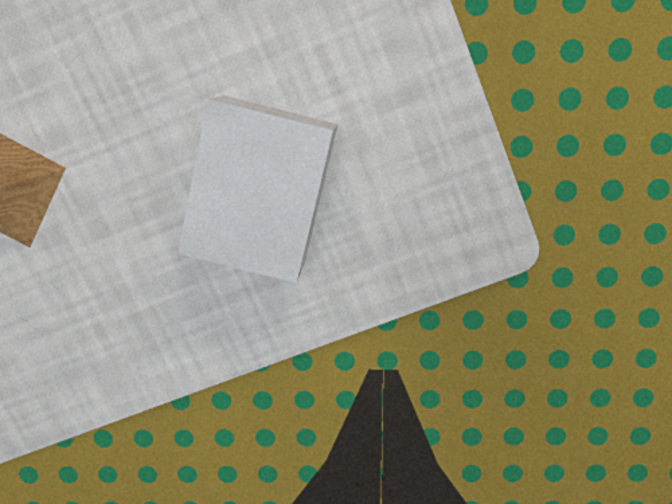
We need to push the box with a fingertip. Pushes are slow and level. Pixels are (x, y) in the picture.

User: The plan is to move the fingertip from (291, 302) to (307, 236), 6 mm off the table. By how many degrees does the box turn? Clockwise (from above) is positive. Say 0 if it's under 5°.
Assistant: -16
